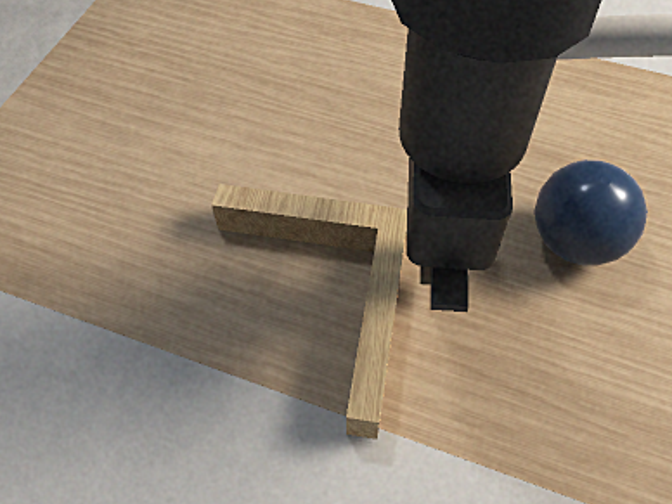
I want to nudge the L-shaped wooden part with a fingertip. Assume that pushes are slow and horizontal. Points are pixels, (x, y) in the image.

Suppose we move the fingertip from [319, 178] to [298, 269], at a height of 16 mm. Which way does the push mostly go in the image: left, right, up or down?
down

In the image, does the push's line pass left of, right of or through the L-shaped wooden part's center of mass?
Left of it

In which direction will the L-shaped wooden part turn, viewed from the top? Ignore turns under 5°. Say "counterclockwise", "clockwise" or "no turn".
counterclockwise
